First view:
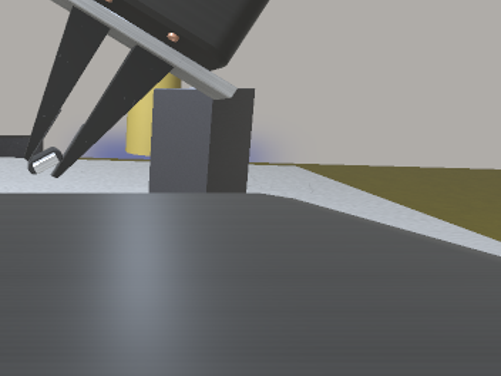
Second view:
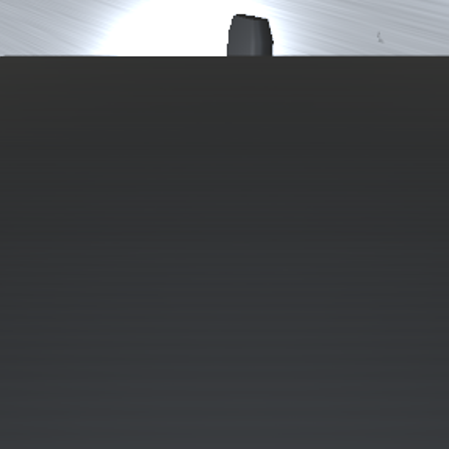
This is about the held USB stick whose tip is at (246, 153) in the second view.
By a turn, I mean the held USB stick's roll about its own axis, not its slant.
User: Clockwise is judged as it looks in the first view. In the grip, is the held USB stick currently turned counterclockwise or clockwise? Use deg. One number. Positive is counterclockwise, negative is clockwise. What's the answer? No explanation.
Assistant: -30
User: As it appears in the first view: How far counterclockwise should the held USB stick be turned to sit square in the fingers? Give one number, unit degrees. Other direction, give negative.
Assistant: 30
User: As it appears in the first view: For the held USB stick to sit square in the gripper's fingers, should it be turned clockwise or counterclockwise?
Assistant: counterclockwise
